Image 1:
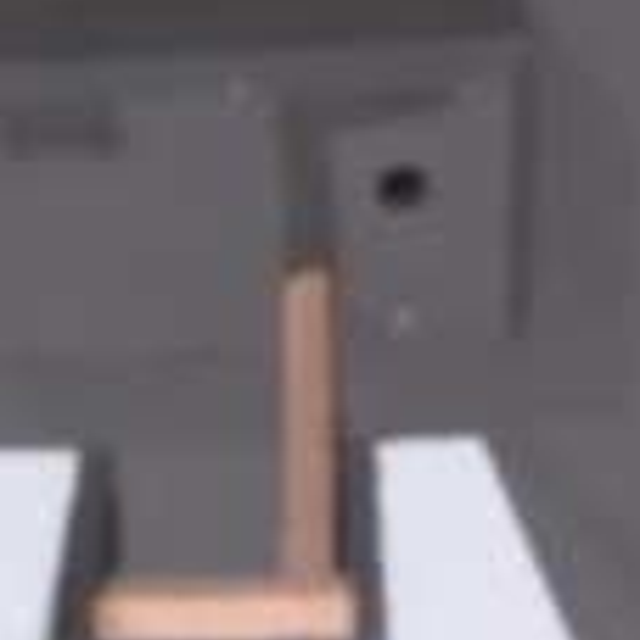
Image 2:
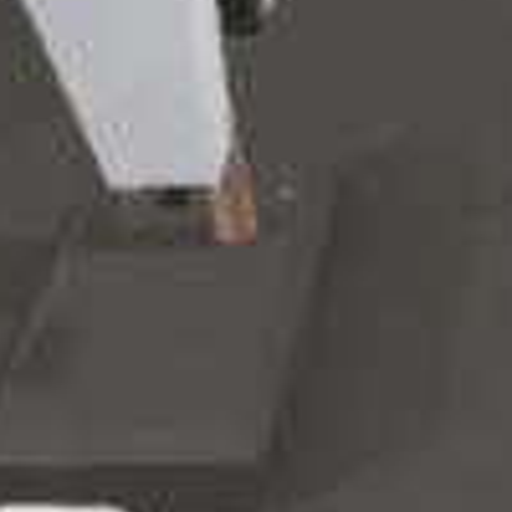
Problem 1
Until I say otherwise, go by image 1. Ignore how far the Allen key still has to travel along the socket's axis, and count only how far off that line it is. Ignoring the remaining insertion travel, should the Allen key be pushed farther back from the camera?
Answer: No.

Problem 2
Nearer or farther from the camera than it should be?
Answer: farther

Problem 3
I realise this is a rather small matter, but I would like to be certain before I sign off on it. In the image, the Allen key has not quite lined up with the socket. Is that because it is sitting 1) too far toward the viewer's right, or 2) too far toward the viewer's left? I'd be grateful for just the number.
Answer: 2

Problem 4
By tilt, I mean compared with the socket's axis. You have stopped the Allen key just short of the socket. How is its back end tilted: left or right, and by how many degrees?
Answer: Left, 3°

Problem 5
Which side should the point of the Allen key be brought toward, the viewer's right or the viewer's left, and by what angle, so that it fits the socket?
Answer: The viewer's left, 3°

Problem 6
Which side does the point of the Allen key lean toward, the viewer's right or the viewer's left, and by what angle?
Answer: The viewer's right, 3°
